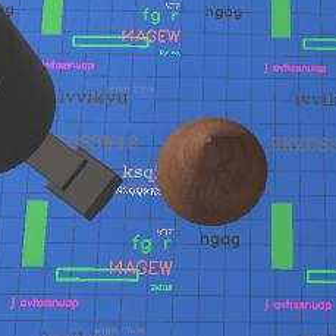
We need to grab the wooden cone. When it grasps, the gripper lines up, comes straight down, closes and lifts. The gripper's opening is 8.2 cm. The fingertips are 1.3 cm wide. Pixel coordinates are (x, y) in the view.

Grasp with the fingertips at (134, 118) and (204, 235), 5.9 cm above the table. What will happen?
The fingers miss it, and close on air.
